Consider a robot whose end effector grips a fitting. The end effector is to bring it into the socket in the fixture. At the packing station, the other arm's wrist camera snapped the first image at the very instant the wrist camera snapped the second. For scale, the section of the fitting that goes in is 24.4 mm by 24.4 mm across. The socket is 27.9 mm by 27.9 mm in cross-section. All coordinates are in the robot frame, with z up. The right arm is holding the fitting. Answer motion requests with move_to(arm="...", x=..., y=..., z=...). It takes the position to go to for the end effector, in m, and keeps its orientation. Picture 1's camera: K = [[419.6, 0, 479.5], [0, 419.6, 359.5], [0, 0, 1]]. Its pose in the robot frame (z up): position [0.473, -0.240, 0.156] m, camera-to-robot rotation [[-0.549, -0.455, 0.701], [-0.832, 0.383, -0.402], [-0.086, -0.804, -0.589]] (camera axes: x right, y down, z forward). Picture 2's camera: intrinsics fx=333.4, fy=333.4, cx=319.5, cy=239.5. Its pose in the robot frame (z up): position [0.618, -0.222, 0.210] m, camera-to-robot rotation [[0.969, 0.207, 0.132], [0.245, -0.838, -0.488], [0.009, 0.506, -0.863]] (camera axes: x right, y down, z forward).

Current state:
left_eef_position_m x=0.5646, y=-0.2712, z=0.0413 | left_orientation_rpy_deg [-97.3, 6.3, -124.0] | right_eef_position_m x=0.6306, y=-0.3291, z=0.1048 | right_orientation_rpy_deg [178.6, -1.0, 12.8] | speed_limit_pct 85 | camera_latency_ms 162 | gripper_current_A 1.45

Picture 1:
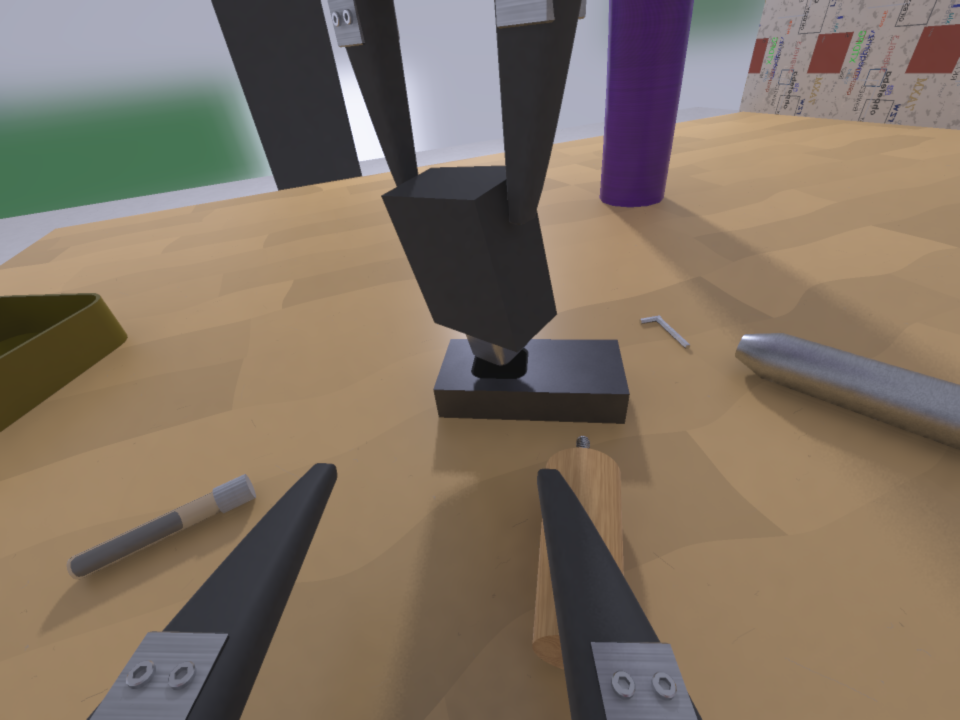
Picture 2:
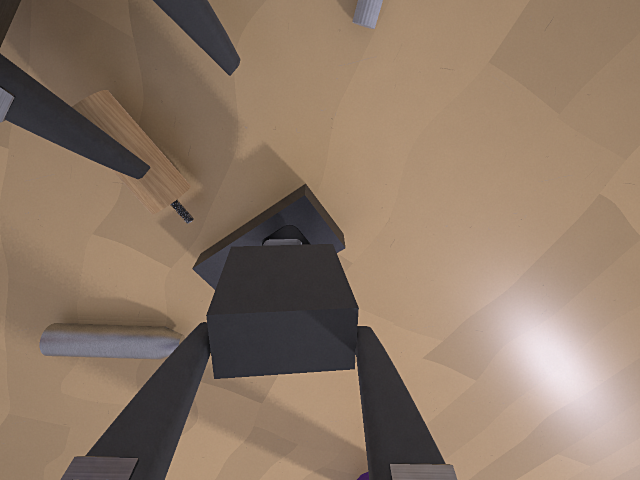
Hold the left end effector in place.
move_to(arm="left", x=0.5646, y=-0.2712, z=0.0413)
